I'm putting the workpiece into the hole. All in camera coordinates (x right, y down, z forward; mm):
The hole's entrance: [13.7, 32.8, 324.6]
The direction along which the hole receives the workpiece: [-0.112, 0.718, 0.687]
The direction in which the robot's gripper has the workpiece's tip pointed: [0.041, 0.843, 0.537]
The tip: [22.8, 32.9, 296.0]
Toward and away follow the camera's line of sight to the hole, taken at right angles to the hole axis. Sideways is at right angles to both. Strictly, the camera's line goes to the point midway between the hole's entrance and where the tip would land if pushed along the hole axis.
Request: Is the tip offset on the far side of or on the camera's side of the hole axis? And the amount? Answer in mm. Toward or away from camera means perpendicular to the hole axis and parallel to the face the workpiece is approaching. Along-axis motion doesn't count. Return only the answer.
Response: Camera's side, 18.8 mm
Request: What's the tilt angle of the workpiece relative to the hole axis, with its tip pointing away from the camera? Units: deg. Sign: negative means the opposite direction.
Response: -9
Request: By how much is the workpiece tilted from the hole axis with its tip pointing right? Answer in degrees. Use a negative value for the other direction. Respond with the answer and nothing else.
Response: 11
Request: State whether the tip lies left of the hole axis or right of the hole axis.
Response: Right
